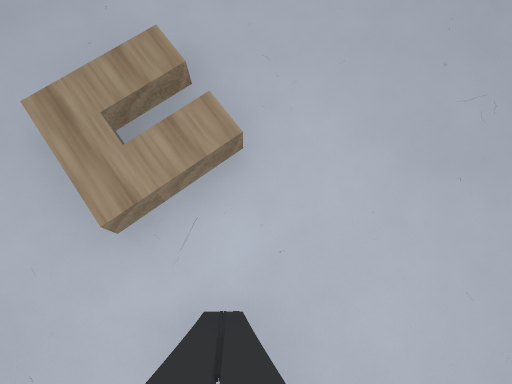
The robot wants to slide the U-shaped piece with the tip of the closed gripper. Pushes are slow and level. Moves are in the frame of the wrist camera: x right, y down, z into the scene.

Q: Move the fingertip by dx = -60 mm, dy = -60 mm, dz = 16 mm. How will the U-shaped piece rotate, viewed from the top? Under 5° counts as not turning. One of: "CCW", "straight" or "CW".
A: CW
